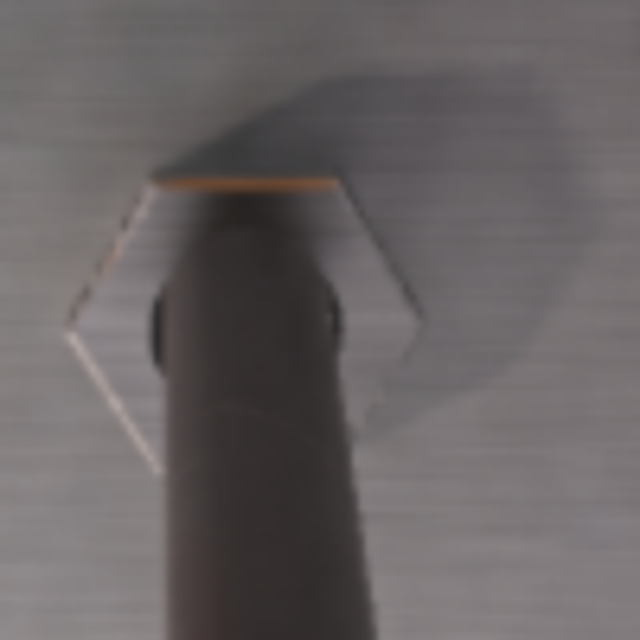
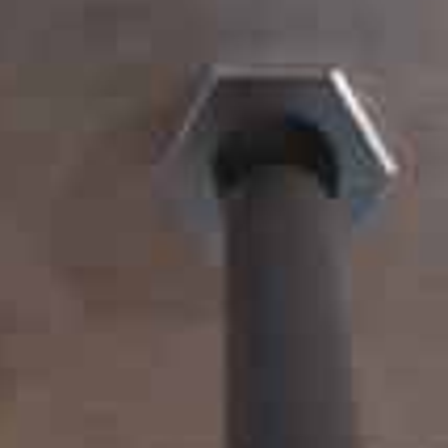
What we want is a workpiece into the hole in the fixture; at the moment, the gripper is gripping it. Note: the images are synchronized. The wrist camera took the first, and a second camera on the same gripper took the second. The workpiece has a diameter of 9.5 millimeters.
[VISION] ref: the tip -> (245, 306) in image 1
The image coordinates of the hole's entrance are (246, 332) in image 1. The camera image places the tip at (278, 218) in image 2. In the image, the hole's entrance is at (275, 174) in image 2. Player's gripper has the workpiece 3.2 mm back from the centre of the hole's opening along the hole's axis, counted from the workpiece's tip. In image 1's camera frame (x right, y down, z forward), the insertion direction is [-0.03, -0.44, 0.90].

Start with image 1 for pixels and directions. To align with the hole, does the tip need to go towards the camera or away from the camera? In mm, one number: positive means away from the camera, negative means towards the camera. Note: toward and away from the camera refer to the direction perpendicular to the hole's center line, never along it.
+2.8

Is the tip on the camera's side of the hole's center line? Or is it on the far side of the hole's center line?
camera's side

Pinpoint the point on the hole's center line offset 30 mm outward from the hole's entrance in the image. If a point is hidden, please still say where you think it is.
(262, 548)

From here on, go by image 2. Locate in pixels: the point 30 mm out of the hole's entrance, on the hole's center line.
(285, 306)

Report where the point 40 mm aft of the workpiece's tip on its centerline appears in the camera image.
(293, 418)

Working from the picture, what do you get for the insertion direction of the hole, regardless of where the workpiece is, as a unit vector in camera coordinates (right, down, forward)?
[-0.03, -0.44, 0.90]

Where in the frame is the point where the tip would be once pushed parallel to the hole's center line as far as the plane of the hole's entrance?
(277, 205)

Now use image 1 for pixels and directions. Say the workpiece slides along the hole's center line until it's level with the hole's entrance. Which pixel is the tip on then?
(244, 287)
